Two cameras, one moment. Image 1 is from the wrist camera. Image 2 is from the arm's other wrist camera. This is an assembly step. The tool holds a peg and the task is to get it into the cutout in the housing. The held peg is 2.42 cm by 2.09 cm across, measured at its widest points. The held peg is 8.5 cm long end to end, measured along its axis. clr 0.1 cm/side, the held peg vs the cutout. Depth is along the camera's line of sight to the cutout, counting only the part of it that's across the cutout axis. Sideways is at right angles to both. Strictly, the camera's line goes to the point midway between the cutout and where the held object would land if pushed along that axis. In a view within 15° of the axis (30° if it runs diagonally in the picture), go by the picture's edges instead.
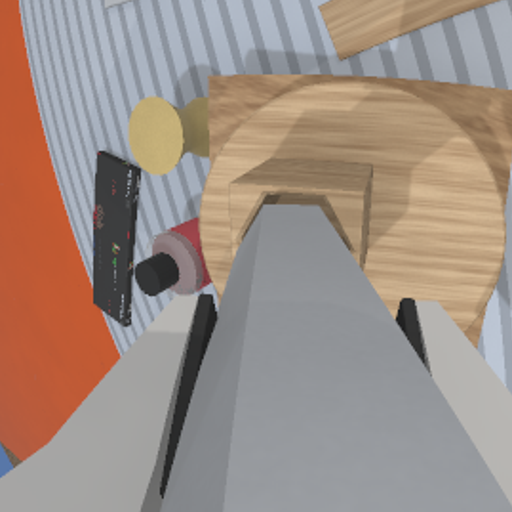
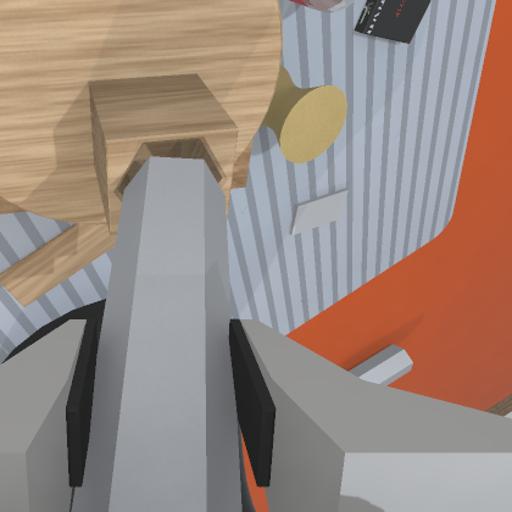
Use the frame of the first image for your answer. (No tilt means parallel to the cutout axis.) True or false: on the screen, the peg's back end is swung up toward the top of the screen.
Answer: True

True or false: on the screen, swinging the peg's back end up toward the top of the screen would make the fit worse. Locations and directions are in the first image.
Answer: True

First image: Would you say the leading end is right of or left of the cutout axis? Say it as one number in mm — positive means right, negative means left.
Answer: 0

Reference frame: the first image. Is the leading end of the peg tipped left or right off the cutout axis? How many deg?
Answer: left, 16°

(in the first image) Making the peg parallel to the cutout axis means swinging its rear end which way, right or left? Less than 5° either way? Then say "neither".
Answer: left

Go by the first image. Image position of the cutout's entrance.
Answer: (293, 245)

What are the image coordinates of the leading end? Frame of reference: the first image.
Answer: (290, 250)

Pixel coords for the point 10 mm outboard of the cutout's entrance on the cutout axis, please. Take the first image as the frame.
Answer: (282, 261)

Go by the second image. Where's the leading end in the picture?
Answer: (174, 192)

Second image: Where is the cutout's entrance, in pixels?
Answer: (171, 185)

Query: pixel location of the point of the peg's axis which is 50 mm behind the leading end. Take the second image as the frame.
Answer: (163, 389)

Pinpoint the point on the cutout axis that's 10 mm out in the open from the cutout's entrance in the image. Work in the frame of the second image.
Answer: (182, 208)

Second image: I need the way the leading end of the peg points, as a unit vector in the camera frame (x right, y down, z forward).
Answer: [0.08, -0.70, 0.71]

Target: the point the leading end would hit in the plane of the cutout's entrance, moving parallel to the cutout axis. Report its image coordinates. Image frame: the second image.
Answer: (171, 185)

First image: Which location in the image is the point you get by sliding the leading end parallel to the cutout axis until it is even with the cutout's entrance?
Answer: (293, 245)
